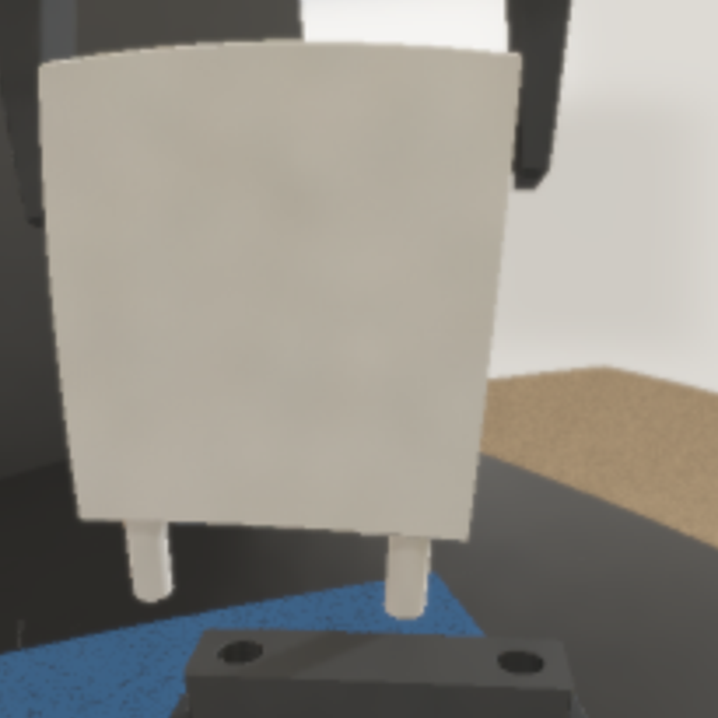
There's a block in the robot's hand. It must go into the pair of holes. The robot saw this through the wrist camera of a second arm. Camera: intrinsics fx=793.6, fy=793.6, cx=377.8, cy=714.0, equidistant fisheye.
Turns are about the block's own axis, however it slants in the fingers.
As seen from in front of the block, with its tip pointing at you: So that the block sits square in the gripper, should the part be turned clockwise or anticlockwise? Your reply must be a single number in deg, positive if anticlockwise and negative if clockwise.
-1
